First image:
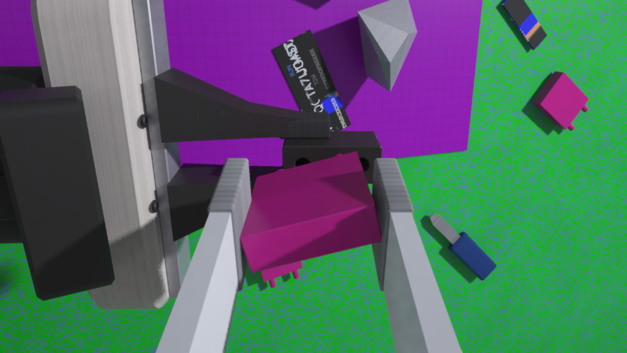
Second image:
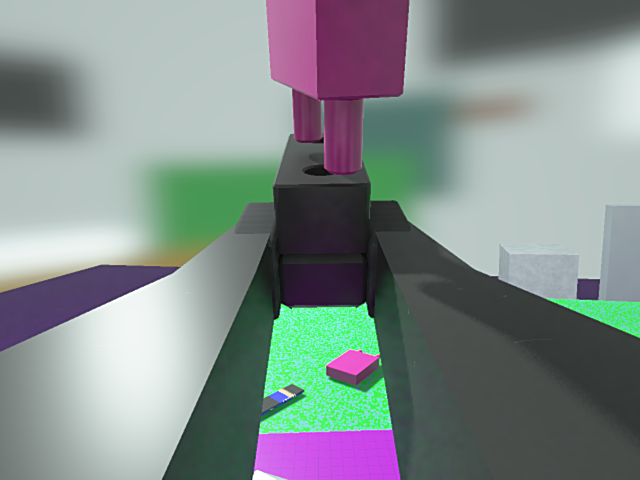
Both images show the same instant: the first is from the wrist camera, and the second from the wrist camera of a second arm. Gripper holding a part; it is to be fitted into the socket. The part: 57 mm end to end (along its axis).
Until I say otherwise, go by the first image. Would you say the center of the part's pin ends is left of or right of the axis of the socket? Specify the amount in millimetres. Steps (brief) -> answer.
Tip at x=310, y=168, socket at x=331, y=165
Gap along the axis ≈ 2.0 mm
Pushed straight in, it lands at x=310, y=166
Its miss has a component of 21.6 px left
Scale that way ≈ 2.64 px/mm
Offset = 21.6 / 2.64 = 8.2 mm
Answer: Left, 8.2 mm

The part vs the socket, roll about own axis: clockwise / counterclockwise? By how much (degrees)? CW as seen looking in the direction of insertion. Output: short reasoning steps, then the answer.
Across its tip, its midline runs from x=275, y=177 to x=345, y=158
Matched to the socket, that would run from x=273, y=168 to x=347, y=167
So it's rolled about 15° counterclockwise
Answer: Counterclockwise, 15°

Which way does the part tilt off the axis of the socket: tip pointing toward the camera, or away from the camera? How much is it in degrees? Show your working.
Tip at x=310, y=168
50 mm back along its center line: x=311, y=228
If it were straight, that would be at x=308, y=228
The difference has a component of 0.1 px away from the camera
At about 3.3 px/mm, that's 0.1 / 3.3 = 0.0 mm
Its back end leans asin(0.0 / 50) = 0° that way
Answer: 0°

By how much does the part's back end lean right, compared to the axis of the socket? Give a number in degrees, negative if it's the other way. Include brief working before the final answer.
Tip at x=310, y=168
50 mm back along its center line: x=311, y=228
If it were straight, that would be at x=308, y=228
The difference has a component of 2.5 px right
At about 3.66 px/mm, that's 2.5 / 3.66 = 0.7 mm
Its back end leans asin(0.7 / 50) = 1° that way, so its tip points left
Answer: 1

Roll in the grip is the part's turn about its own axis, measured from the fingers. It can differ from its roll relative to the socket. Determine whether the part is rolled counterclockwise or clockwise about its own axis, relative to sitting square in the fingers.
Counterclockwise
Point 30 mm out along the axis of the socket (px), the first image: x=335, y=196
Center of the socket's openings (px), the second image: x=321, y=153
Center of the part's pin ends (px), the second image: x=323, y=153
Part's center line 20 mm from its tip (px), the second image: x=321, y=21
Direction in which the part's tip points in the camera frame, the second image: [0.02, 0.90, 0.44]
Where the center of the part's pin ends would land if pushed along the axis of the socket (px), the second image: x=323, y=165
